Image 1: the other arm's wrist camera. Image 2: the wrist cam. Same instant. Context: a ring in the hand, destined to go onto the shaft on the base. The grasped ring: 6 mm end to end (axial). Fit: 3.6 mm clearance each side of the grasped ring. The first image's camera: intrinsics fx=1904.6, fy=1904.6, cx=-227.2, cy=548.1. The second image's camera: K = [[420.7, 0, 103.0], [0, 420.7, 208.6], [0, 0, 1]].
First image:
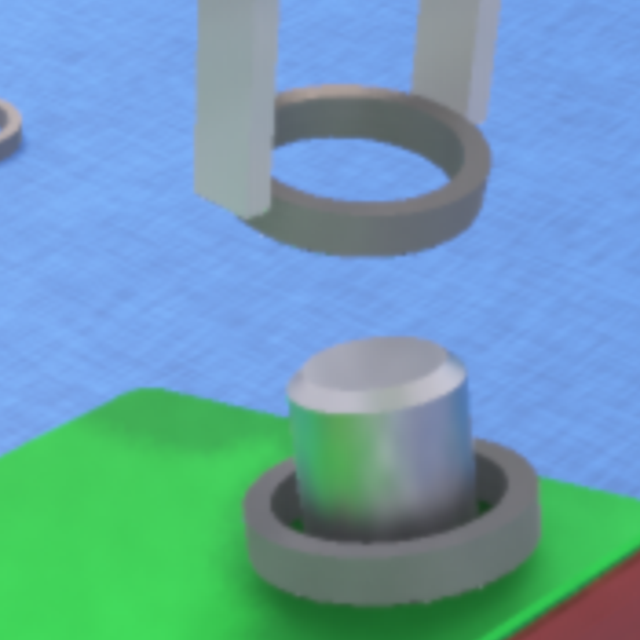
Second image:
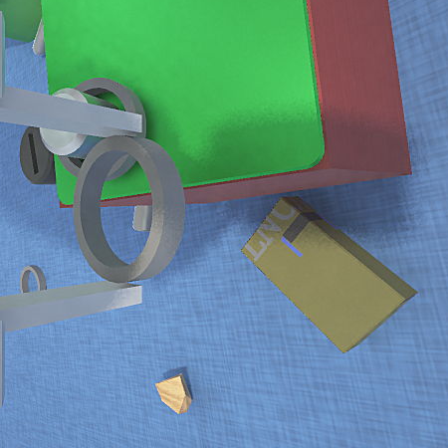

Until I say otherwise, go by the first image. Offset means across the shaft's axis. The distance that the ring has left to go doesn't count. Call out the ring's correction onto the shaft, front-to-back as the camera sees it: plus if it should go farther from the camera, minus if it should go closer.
-40.9 mm
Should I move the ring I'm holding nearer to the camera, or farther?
I should move it nearer.
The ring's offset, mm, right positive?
-0.9 mm
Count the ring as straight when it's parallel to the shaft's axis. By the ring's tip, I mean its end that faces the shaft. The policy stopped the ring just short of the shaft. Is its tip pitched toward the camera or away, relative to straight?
Its tip is pitched away from the camera.
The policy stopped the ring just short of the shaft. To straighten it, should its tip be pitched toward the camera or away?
Its tip should be pitched toward the camera.
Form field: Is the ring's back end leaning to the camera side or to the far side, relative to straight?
The back end leans 14° to the camera side.
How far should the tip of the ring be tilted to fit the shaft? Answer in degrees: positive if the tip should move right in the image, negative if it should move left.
+13°
